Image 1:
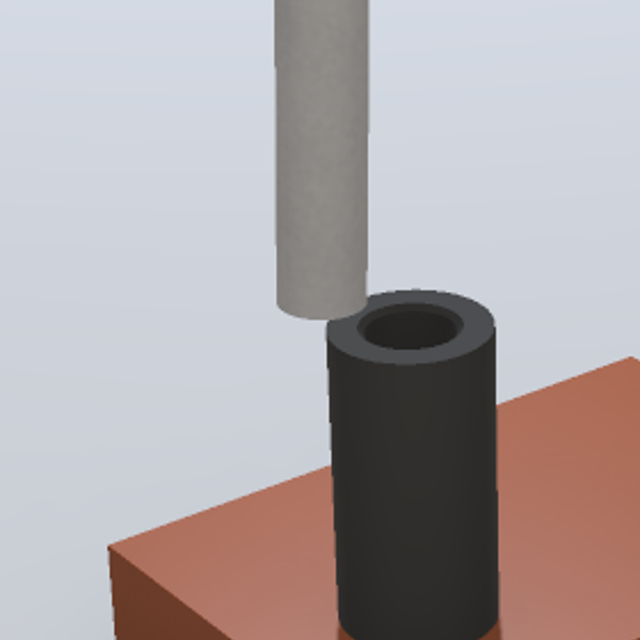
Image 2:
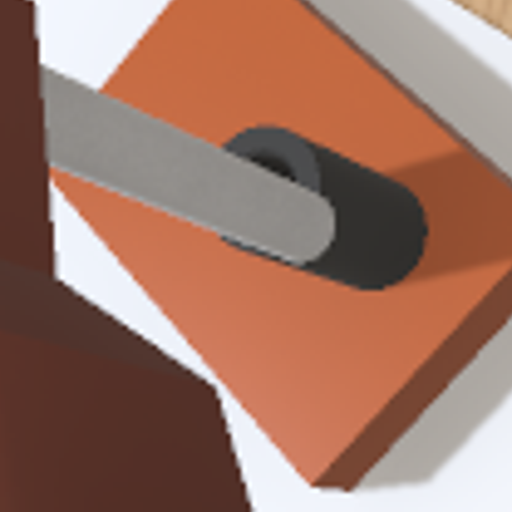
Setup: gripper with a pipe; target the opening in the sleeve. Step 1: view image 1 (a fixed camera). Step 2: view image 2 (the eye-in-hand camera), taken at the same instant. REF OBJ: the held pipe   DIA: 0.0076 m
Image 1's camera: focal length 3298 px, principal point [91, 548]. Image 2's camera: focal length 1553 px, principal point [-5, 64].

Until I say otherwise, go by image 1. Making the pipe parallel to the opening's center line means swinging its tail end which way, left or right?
Left
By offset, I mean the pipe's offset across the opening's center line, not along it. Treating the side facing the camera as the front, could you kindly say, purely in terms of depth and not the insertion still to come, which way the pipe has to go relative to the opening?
Toward the back
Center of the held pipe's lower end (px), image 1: [321, 300]
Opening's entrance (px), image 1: [410, 326]
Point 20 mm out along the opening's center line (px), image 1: [404, 111]
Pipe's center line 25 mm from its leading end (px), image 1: [321, 18]
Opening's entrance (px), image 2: [260, 188]
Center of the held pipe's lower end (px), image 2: [301, 226]
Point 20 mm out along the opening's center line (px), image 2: [165, 150]
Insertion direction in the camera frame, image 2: [0.62, 0.25, 0.75]
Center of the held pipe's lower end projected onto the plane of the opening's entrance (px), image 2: [328, 236]
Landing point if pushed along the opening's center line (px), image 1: [324, 366]
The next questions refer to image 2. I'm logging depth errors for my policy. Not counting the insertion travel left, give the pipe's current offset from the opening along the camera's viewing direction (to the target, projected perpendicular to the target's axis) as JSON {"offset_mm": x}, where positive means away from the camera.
{"offset_mm": -10.0}
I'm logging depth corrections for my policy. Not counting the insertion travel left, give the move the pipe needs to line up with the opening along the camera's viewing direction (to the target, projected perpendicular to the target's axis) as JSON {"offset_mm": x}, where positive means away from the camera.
{"offset_mm": 10.0}
